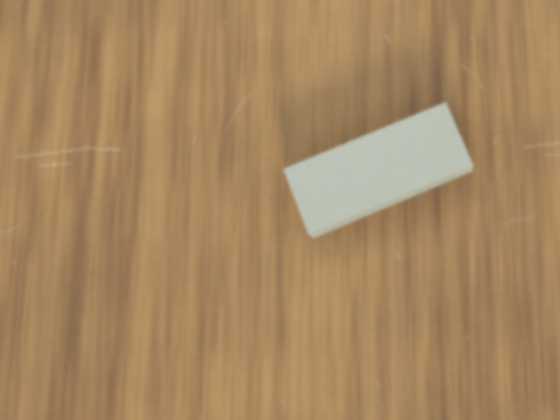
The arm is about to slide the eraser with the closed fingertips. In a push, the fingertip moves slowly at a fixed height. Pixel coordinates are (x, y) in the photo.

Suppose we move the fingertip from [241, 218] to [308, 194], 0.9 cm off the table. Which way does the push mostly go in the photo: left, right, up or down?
right

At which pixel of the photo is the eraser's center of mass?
[379, 170]

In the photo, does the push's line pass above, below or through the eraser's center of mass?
Through it

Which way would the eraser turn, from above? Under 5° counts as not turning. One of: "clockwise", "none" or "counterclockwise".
none
